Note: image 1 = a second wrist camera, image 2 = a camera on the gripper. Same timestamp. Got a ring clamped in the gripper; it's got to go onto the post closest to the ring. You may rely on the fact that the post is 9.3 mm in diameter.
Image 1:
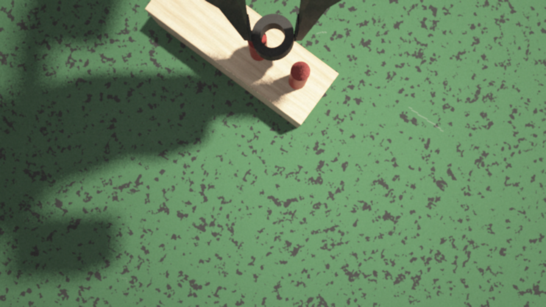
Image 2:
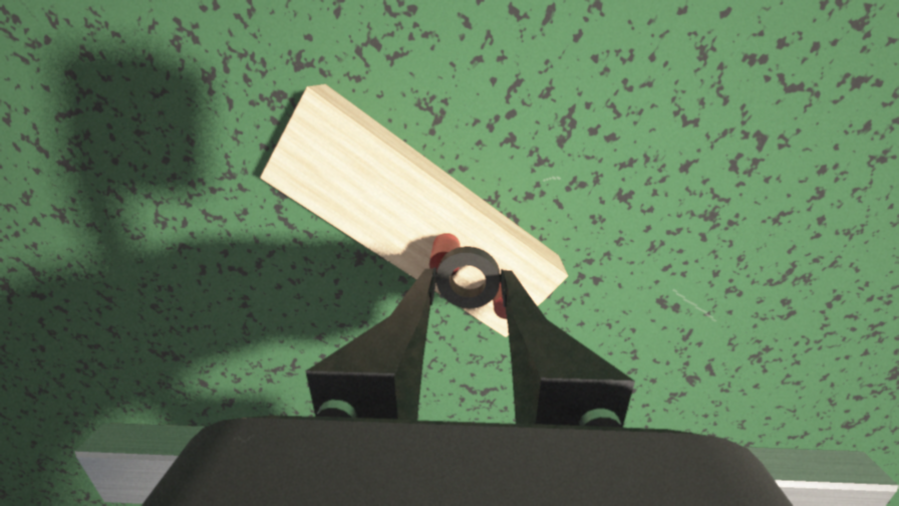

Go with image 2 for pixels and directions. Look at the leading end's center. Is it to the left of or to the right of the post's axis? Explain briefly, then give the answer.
Leading end at (469, 273), post at (444, 265)
Gap along the axis ≈ 1.9 mm
Pushed straight on, it lands at (469, 270)
Its miss has a component of 25.4 px to the right
Scale that way ≈ 3.27 px/mm
Offset = 25.4 / 3.27 = 7.8 mm
Final answer: right
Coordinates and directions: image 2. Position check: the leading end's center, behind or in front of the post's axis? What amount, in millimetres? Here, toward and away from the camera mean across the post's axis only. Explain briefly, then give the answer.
Image 2: leading end at (469, 273), post at (444, 265)
Image 1: leading end at (273, 40), post at (257, 38)
Let g be the gap along the axis, d the offset away from image 2's camera, and s the offset to the right in image 2
s ≈ 7.8 mm
In image 2 it looks 1.6 mm out along the axis: 0.47 g + 0.88 d - 0.06 s = 1.6
In image 1 it looks -1.7 mm out along the axis: 0.44 g - 0.88 d - 0.18 s = -1.7
Solving: g = 1.9 mm, d = 1.3 mm
Final answer: behind, 1.3 mm
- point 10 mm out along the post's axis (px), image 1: (255, 27)
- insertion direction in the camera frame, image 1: [0.00, 0.00, 1.00]
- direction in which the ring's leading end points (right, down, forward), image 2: [0.15, -0.43, 0.89]
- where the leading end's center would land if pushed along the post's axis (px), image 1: (273, 42)
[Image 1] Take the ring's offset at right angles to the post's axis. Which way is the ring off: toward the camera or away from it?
Toward the camera, 2.3 mm.
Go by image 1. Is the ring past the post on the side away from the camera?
No
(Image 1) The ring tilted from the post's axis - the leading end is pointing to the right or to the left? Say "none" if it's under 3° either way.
right
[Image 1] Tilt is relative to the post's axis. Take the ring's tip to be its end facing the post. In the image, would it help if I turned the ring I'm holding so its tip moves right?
No
